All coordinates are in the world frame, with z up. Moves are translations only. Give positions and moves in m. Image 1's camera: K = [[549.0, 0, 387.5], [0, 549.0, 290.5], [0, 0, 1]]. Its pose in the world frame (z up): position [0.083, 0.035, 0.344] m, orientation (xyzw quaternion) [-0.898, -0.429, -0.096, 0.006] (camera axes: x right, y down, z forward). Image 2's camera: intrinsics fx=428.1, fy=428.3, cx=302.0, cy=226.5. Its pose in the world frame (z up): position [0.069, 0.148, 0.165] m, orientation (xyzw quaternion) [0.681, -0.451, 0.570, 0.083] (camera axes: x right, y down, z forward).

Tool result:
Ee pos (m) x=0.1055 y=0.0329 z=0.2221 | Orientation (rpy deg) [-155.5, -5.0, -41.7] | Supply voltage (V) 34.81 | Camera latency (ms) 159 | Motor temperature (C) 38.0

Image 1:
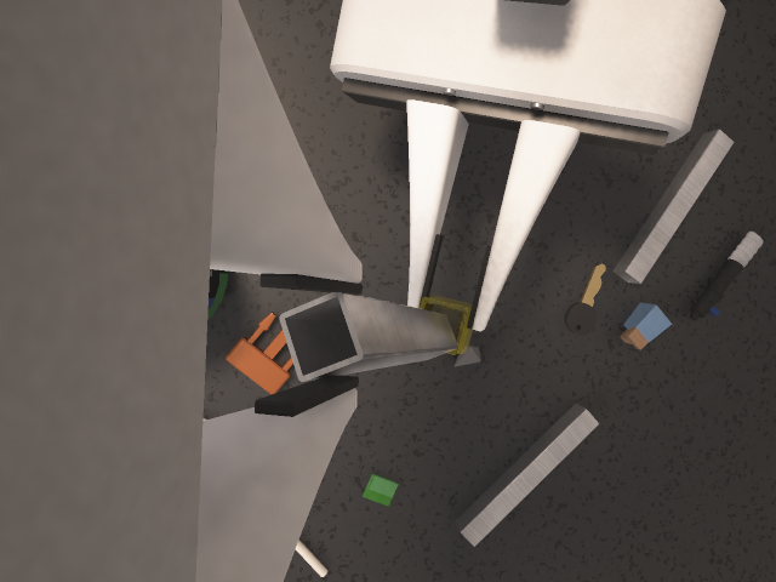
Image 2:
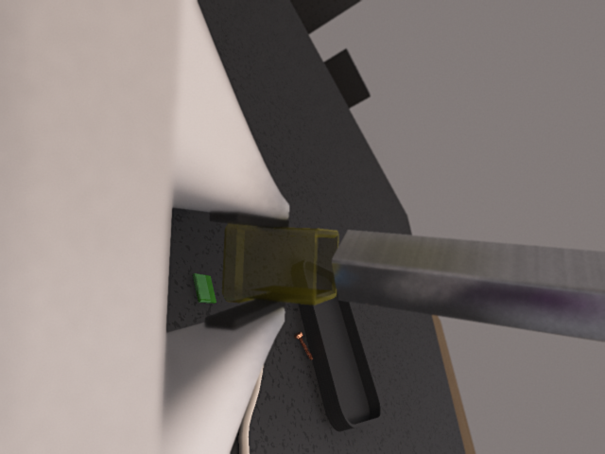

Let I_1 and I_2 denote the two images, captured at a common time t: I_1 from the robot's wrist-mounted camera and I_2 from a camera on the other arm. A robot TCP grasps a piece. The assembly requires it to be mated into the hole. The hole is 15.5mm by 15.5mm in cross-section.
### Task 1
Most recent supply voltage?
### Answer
34.81 V

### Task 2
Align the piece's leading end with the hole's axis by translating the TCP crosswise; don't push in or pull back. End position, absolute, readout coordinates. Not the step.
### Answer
x=0.1026 y=0.0364 z=0.2220
